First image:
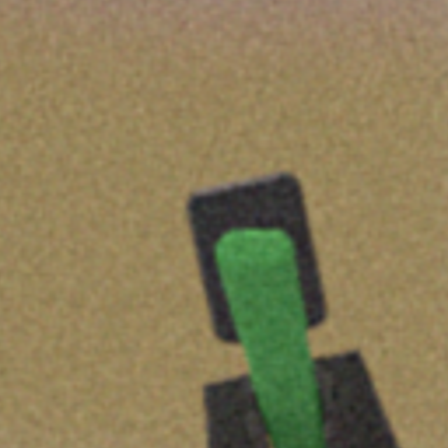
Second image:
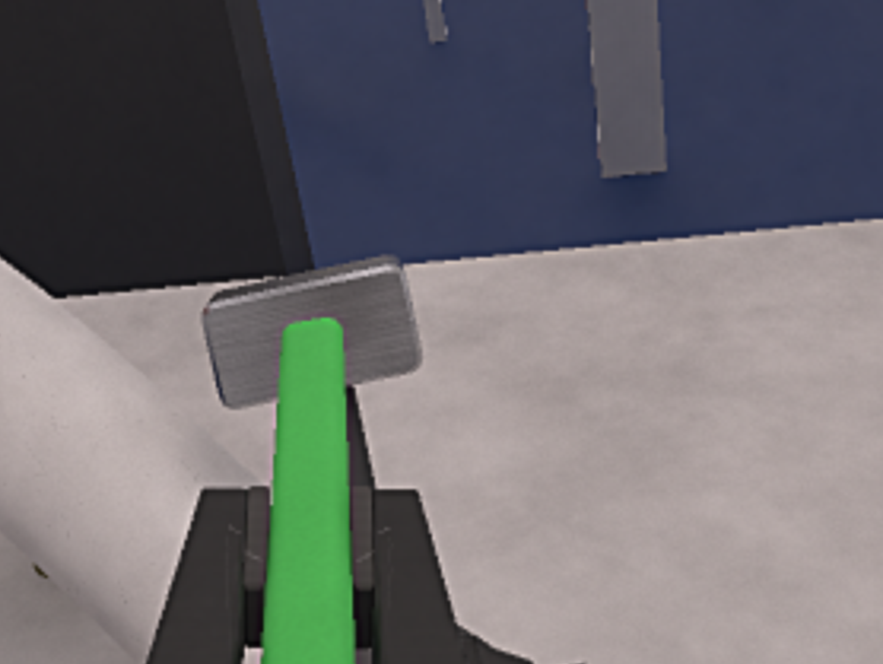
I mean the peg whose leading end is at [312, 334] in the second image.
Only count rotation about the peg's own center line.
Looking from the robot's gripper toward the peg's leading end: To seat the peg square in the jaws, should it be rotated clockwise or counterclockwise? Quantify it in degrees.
11.2° clockwise
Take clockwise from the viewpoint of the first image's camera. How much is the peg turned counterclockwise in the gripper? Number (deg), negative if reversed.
-11.2
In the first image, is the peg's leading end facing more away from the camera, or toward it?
Toward
